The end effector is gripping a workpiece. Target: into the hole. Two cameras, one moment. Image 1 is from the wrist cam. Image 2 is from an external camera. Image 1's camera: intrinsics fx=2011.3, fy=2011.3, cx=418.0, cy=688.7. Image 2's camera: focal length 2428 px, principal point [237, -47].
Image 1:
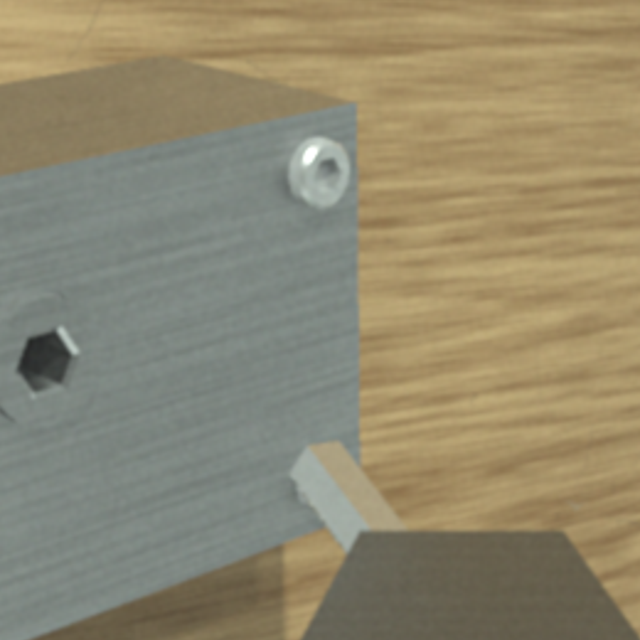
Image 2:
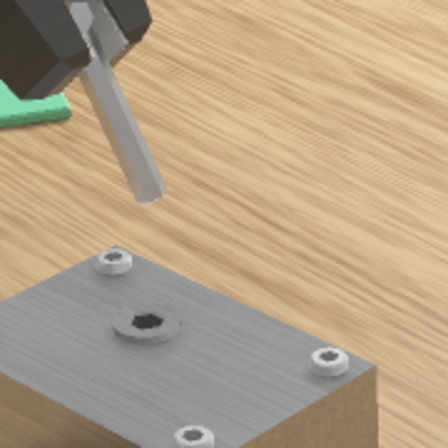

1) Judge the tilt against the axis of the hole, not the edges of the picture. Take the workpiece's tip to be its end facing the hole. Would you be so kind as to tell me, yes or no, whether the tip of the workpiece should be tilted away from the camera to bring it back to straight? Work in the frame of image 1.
No

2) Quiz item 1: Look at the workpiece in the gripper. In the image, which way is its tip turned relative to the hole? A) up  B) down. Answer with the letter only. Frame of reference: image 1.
A

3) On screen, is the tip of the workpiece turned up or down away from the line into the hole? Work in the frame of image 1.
up

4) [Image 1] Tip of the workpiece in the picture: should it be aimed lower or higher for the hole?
lower

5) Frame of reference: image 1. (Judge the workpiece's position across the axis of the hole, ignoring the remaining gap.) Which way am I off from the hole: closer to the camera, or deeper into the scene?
Deeper into the scene.

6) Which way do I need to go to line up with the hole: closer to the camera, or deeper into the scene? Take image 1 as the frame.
Closer to the camera.
